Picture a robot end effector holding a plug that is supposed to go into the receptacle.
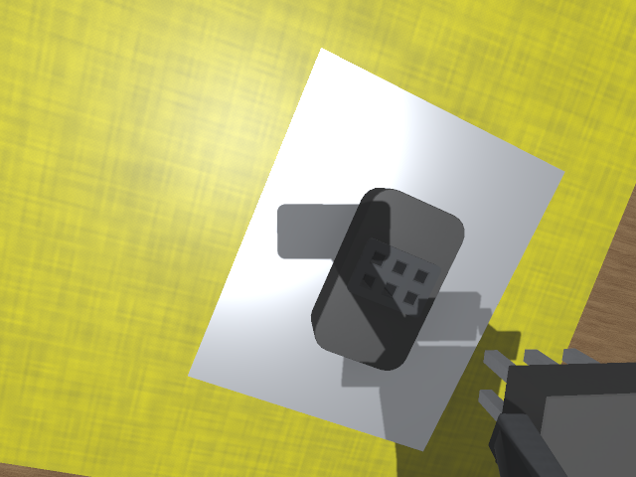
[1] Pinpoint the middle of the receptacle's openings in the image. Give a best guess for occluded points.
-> (395,279)

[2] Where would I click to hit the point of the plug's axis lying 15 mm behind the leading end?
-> (569,408)

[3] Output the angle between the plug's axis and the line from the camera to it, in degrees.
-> 46

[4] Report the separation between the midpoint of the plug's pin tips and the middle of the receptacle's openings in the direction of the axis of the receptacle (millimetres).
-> 77.0

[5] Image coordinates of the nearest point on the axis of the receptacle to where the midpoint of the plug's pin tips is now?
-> (483,357)

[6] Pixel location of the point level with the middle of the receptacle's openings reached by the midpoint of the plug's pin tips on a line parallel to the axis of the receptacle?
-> (421,290)

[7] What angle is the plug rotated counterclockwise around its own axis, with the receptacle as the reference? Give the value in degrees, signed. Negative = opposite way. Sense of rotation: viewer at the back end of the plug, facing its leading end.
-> 21

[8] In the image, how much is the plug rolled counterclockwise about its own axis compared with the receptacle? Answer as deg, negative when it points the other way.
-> 21

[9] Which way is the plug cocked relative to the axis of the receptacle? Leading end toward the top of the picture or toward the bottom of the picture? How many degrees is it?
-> 0°

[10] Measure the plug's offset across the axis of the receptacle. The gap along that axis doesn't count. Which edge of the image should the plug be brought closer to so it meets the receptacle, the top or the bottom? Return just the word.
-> top

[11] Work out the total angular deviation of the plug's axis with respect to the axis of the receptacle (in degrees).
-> 1
